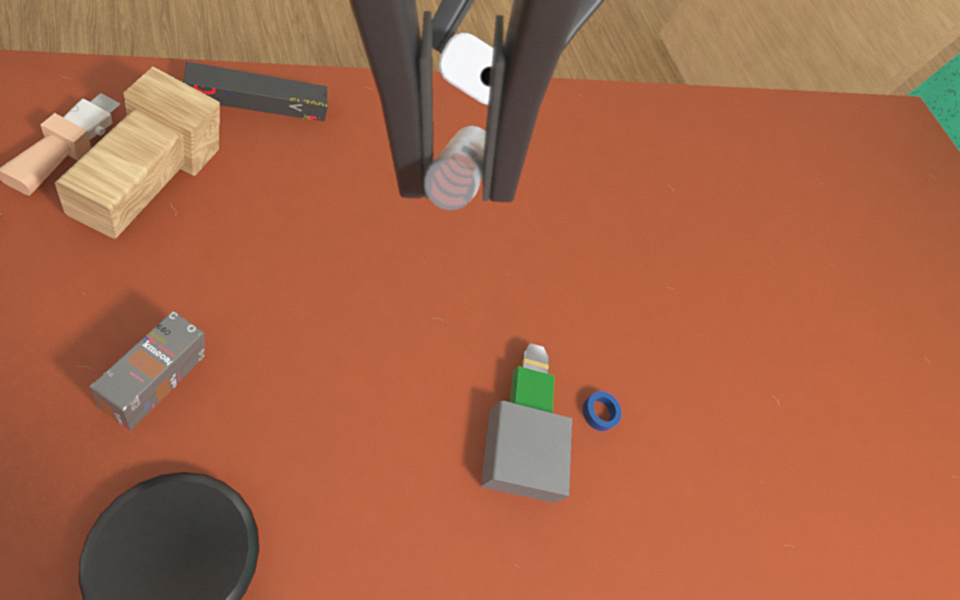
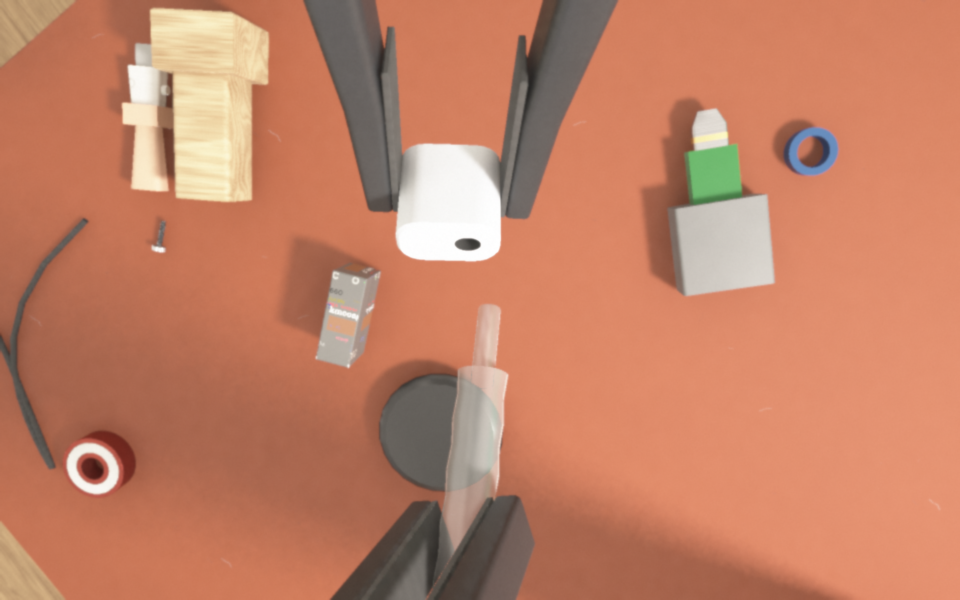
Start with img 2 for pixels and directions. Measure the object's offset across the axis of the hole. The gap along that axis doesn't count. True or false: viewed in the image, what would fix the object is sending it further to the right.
False
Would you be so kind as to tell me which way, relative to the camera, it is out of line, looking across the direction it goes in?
Away from the camera
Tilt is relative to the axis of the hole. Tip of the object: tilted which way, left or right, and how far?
5° to the right
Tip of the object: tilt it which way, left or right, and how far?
5° to the left
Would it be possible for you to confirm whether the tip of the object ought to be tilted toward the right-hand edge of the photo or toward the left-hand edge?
It ought to be tilted toward the left-hand edge.
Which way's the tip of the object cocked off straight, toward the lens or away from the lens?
Toward
